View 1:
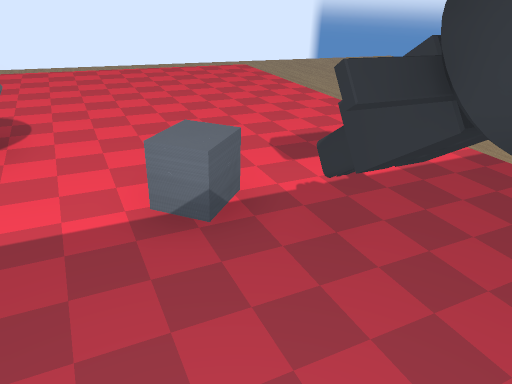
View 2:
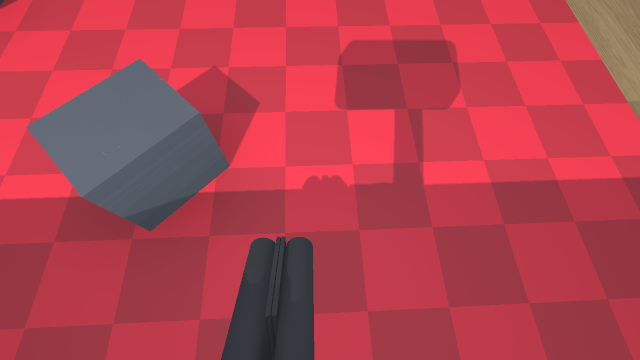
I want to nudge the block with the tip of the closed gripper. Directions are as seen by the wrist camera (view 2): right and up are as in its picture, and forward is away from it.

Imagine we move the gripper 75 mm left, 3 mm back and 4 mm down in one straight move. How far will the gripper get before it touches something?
All the way

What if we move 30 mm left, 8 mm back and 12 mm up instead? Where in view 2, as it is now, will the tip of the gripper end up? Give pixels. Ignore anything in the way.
(180, 230)

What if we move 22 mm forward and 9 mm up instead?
(290, 225)
